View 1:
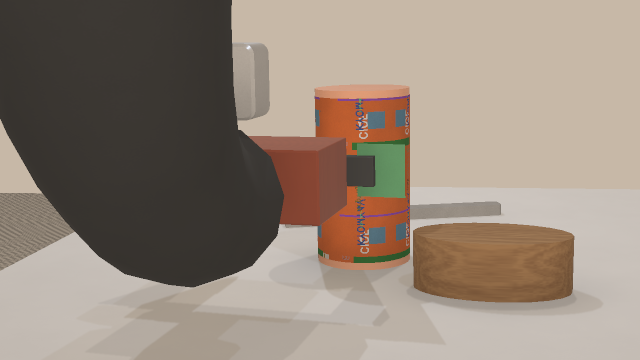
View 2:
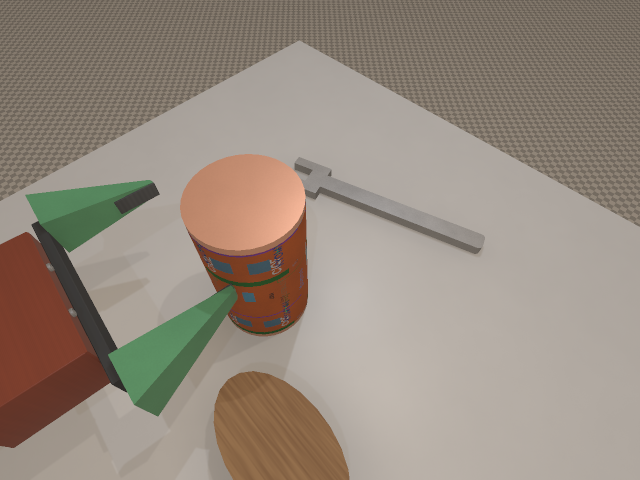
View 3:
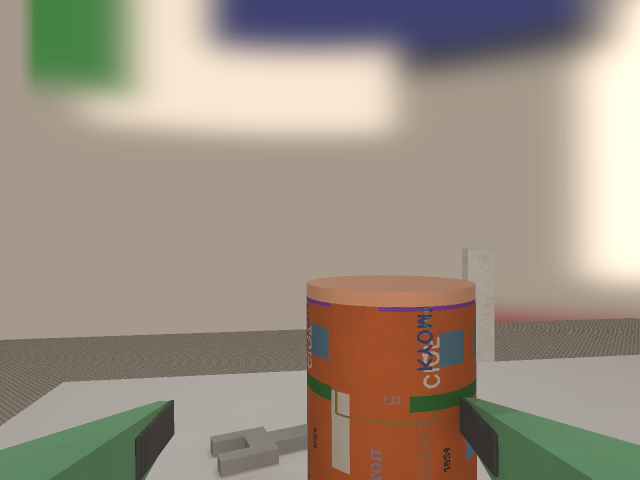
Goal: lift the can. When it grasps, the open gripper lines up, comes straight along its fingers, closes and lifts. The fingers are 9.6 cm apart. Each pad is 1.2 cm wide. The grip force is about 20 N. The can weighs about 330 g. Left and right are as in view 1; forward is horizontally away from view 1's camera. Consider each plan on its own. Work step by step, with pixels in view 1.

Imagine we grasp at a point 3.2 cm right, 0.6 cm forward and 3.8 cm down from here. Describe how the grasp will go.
Open fingertips: (294, 202) and (427, 207)
Their height above the table: 4.1 cm
Way in: a finger hits the oval block at (419, 235).
Answer: A finger hits the oval block on the way in.

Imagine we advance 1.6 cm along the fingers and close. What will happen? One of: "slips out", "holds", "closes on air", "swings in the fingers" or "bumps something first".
Open fingertips: (254, 147) and (385, 150)
Their height above the table: 8.0 cm
Way in: a finger hits the can at (381, 145).
Answer: bumps something first
